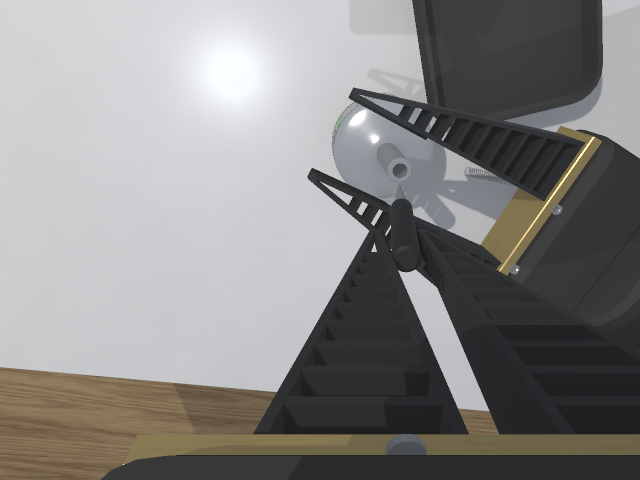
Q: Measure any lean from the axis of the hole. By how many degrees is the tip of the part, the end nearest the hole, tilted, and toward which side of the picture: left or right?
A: 9° to the right

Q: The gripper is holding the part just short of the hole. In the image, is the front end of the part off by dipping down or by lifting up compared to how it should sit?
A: down

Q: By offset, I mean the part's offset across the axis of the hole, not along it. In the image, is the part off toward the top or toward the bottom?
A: Bottom

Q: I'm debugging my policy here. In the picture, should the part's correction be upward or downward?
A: Upward

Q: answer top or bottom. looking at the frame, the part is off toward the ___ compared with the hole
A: bottom
